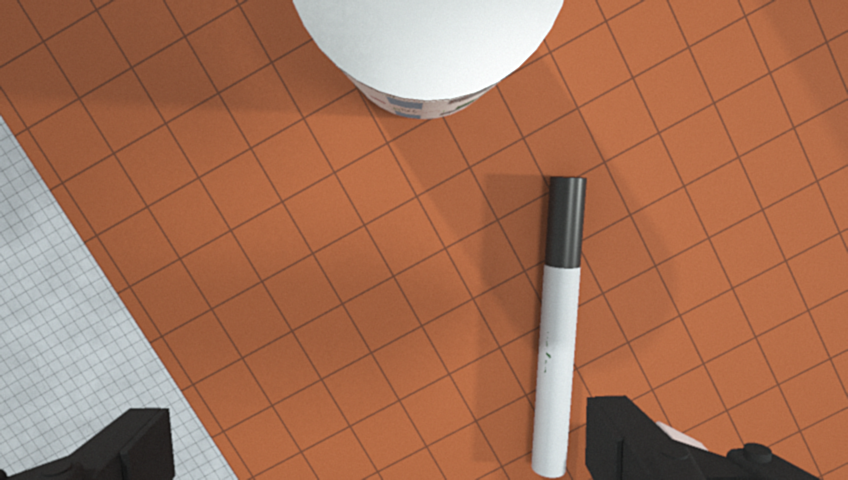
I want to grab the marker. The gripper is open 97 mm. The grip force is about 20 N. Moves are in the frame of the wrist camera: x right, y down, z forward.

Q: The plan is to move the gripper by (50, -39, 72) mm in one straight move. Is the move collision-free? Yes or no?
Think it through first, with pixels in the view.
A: Path of the gripper's tip: (380, 436) to (535, 260)
Height above the table: 140 mm to 64 mm
Nothing is in the way.
Answer: Yes
